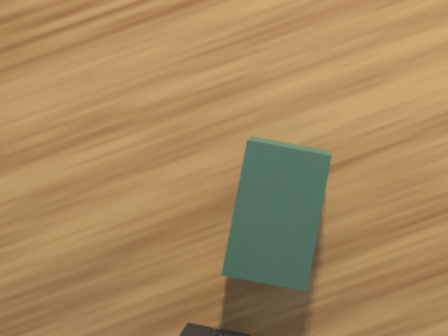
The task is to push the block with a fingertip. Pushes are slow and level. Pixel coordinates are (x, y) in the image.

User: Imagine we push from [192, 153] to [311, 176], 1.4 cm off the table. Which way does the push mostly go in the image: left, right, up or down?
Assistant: right

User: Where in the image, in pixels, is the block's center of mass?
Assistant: [277, 209]

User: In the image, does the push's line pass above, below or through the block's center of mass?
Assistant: Above it

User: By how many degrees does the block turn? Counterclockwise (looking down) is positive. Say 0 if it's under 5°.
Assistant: -56
